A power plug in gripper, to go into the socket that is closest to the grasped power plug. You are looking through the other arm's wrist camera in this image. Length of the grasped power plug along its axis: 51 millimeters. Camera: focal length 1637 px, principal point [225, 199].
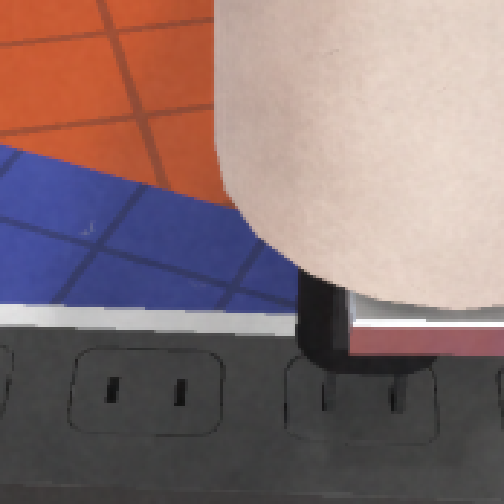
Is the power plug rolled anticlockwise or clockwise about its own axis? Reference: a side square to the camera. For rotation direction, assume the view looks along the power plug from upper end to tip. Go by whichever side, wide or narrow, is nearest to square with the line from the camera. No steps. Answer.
Anticlockwise
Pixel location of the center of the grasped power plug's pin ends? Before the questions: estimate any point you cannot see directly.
[363, 400]
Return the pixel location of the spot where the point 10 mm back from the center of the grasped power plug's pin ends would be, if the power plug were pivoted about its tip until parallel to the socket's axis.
[366, 362]
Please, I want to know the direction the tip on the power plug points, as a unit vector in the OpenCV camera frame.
[0.00, 0.71, 0.71]
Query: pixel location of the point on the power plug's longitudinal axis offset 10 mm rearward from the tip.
[366, 366]
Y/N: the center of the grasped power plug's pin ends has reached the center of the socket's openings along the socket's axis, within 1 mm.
Yes
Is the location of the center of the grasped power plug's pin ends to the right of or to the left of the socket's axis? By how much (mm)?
0.4 mm right
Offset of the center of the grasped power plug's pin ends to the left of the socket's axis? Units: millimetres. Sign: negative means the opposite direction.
-0.4
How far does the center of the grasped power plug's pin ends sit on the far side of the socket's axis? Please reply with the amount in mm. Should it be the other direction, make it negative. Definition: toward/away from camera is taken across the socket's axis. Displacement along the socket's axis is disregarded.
-1.0
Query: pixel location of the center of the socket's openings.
[361, 398]
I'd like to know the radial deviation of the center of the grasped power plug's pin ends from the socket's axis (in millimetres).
1.0
